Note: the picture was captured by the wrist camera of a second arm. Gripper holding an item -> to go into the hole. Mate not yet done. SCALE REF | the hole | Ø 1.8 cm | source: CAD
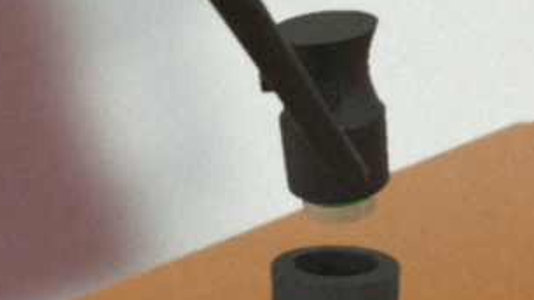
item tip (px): (340, 206)
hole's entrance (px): (335, 262)
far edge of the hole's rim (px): (335, 250)
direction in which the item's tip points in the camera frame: [0.12, 0.82, 0.56]

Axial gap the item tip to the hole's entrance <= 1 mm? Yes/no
no
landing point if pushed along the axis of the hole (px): (339, 262)

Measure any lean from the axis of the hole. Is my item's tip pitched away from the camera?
Yes.

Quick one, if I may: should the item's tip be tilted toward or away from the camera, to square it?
Toward

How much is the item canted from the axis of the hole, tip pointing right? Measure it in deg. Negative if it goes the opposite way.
6

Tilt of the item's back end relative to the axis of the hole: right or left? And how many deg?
left, 6°
